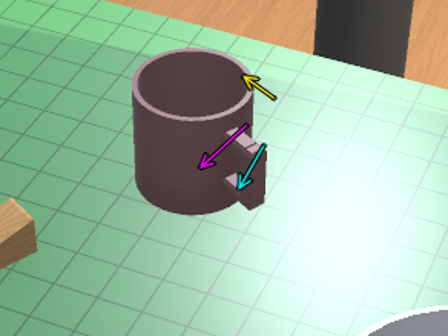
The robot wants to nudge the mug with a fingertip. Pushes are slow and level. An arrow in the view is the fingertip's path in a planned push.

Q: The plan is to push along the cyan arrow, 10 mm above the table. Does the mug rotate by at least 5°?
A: Yes
